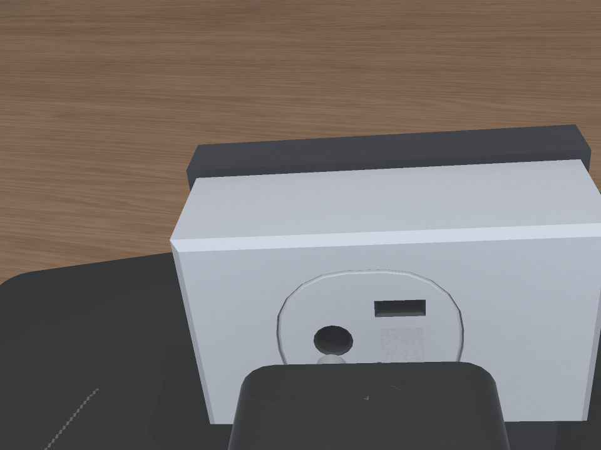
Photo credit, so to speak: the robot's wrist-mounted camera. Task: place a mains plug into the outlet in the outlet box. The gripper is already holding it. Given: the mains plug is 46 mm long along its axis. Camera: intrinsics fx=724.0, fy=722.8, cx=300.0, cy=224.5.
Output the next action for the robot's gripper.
It's lined up and straight, so guide it straight in.

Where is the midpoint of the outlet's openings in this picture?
[369, 340]

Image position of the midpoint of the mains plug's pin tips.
[369, 363]

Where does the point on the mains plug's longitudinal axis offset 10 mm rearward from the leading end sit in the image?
[369, 410]

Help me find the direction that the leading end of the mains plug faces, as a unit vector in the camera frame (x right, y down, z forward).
[0.08, -0.52, 0.85]

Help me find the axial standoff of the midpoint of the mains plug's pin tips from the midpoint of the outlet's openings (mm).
5.8

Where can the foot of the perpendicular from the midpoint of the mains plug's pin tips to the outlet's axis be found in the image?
[369, 364]
